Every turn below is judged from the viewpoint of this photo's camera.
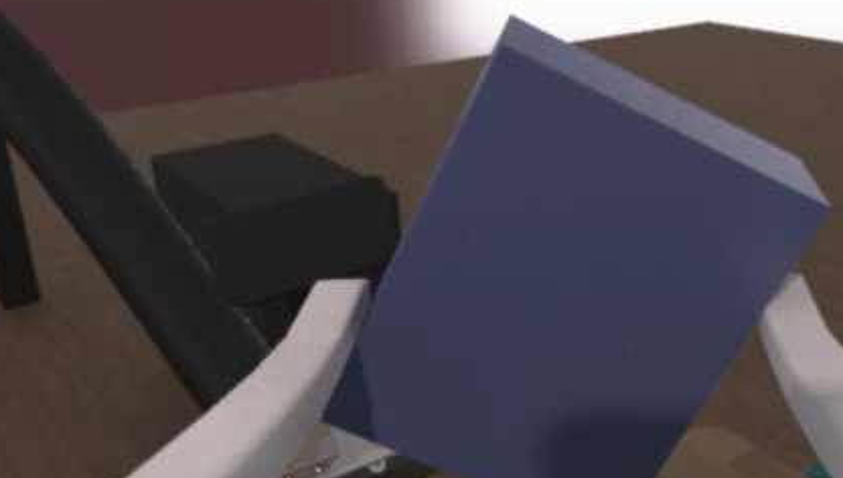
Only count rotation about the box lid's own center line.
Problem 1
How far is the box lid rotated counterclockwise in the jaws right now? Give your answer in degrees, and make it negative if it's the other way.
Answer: -28.0
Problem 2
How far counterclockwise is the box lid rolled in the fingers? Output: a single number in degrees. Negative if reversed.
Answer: -28.0
